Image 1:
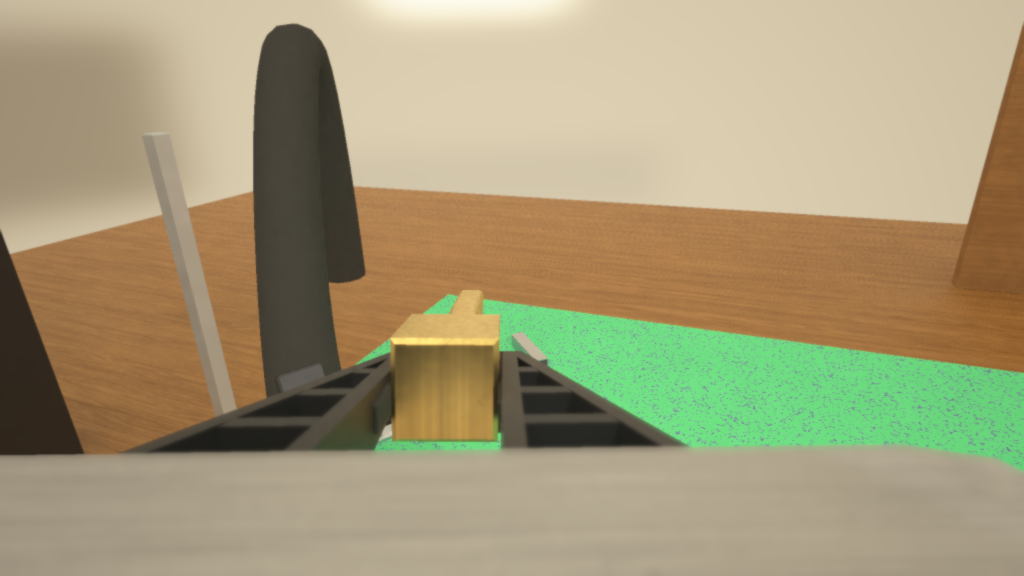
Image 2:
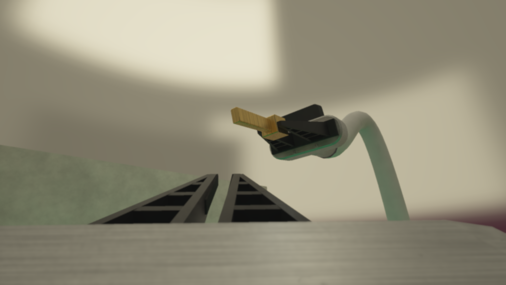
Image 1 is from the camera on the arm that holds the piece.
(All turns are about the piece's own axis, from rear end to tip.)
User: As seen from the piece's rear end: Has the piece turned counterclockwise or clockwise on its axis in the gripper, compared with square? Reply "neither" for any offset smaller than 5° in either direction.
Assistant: neither

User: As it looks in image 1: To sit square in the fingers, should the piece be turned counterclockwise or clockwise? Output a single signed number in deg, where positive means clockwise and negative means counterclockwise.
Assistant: -1

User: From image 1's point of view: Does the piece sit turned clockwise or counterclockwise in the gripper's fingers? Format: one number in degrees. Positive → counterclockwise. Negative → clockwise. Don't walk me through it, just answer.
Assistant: -1
